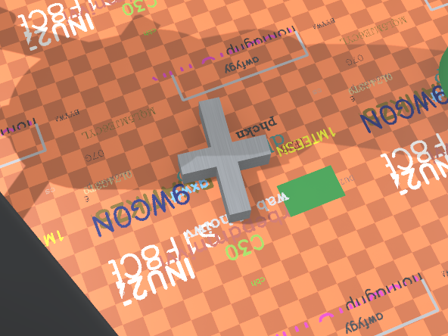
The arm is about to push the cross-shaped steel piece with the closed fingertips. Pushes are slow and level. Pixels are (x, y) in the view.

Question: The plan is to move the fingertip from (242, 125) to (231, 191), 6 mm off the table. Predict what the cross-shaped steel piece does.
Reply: It slides, and turns clockwise by about 45° (seen from above).
